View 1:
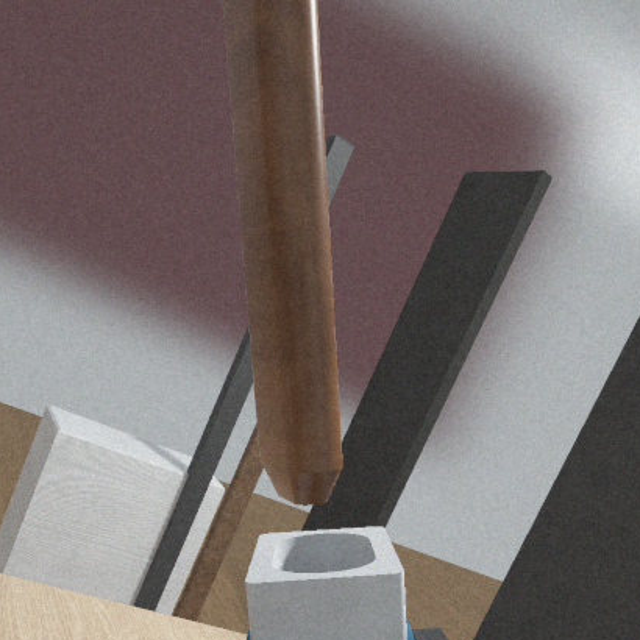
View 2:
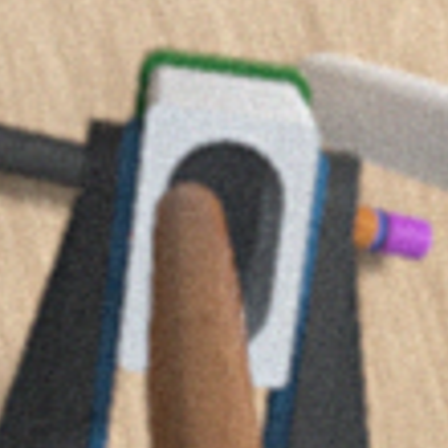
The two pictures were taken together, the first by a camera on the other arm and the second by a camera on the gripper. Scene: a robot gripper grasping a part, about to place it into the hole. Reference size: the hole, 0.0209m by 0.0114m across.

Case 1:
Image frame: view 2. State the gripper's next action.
Tilt the part's rear end 2.1 deg toward the top of the picture, pivoting on its leading end. Roll it 19.2 deg clockwise, as seen from its rear end. Move the part 2.0 mm right. Then push it straight in.
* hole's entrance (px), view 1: (323, 550)
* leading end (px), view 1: (302, 497)
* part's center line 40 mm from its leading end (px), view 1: (275, 107)
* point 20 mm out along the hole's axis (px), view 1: (311, 374)
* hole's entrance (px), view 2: (218, 248)
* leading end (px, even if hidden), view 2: (198, 259)
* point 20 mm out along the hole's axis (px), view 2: (223, 290)
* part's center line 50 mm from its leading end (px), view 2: (206, 416)
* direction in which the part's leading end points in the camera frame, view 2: [-0.10, -0.30, 0.95]
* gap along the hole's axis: 6.3 mm
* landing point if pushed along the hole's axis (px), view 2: (197, 246)
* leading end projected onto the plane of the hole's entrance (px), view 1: (305, 552)
